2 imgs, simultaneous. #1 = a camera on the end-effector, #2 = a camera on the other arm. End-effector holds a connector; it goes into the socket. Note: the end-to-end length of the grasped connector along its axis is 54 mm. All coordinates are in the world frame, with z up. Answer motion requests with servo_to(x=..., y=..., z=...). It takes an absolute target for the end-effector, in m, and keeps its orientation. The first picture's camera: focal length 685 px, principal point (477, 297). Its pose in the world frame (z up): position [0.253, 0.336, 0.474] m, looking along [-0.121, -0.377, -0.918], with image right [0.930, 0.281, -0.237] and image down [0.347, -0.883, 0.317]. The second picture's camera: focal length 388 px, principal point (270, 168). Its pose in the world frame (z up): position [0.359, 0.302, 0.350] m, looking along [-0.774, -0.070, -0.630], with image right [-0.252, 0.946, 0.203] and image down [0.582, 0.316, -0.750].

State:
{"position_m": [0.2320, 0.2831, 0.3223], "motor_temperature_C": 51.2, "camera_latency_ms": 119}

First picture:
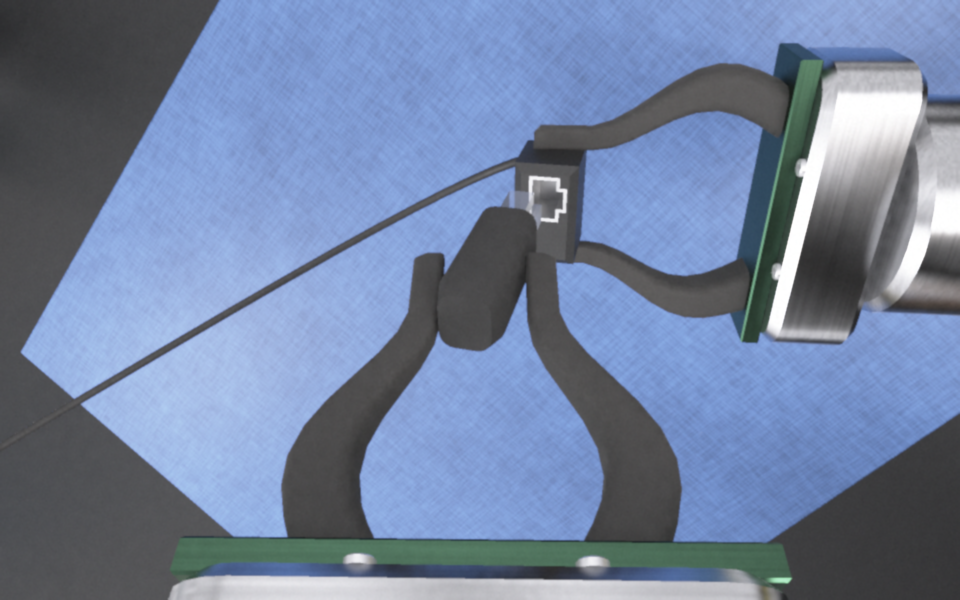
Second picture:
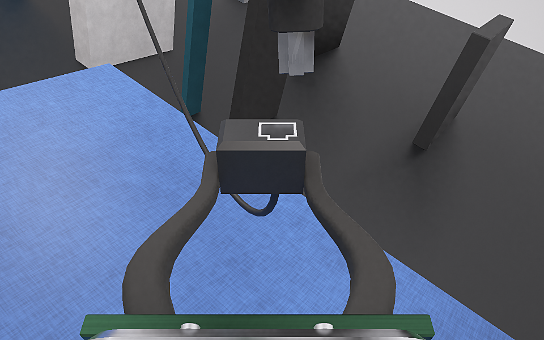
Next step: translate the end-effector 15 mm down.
servo_to(x=0.2320, y=0.2831, z=0.3073)
